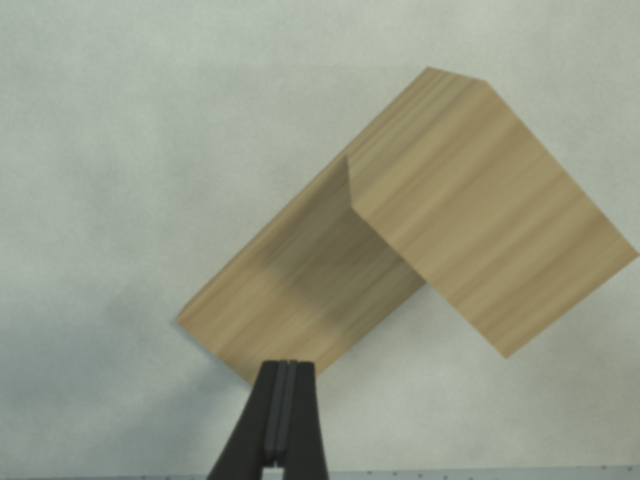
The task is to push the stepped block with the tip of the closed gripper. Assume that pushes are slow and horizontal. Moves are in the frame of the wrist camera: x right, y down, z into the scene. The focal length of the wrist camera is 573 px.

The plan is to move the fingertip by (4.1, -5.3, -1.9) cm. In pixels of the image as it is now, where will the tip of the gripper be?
(471, 143)

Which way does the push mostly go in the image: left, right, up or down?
up

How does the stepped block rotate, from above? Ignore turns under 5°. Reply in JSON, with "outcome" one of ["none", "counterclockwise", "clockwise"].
{"outcome": "clockwise"}

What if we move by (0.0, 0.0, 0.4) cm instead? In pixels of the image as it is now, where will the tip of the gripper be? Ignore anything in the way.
(289, 364)

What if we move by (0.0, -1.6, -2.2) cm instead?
(283, 314)

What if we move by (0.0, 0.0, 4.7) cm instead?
(296, 336)

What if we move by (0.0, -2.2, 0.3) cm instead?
(289, 279)

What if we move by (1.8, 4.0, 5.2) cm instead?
(348, 451)

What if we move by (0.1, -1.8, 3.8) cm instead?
(298, 283)

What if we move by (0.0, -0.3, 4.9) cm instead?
(296, 326)

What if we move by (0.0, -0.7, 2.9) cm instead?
(294, 323)
